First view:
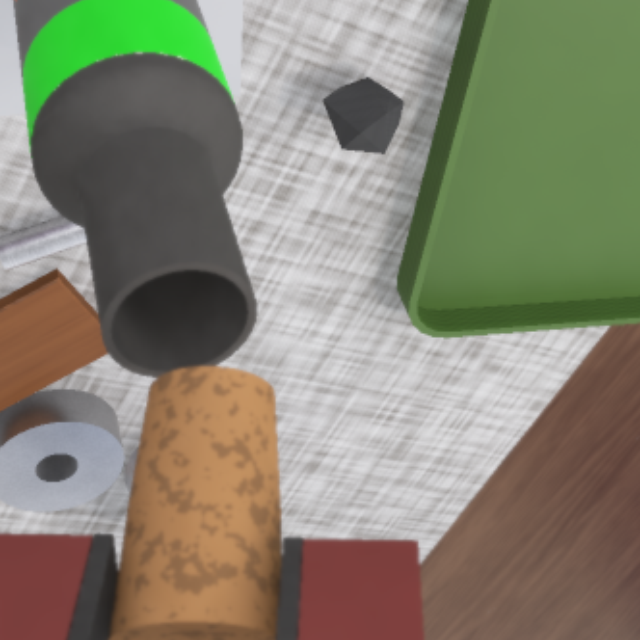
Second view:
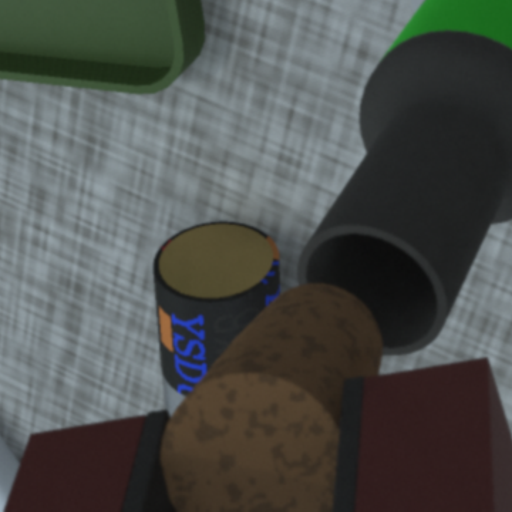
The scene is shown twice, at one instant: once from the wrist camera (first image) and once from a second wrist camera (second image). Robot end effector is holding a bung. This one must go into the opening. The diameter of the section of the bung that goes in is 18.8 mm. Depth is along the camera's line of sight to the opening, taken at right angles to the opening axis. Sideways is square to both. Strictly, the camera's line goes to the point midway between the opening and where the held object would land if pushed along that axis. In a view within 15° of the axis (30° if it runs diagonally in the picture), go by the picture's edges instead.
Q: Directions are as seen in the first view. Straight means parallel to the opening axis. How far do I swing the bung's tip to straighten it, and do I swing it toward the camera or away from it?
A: 16°, away from the camera
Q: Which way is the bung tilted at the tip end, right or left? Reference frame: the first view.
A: Right
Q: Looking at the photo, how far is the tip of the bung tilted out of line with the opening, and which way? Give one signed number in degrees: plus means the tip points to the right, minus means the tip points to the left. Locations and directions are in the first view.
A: 16°
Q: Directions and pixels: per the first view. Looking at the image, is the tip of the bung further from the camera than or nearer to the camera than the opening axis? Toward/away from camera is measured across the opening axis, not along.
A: Further
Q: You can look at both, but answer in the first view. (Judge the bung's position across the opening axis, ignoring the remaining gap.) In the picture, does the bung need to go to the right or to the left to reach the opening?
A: It needs to go to the left.
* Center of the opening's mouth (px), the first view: (180, 322)
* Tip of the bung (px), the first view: (212, 394)
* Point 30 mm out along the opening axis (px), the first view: (222, 496)
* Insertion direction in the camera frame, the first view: [-0.27, -0.57, 0.77]
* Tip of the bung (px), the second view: (318, 346)
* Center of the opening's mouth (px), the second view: (370, 291)
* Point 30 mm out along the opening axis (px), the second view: (278, 455)
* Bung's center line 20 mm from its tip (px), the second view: (280, 417)
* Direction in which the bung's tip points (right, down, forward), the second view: [0.13, -0.10, 0.99]
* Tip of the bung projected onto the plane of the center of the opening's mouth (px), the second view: (355, 283)
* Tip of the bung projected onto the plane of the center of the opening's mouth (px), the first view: (195, 326)
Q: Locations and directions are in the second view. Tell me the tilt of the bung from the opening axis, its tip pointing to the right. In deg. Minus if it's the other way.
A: -1
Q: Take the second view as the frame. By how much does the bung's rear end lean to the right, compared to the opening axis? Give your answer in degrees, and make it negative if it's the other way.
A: 1
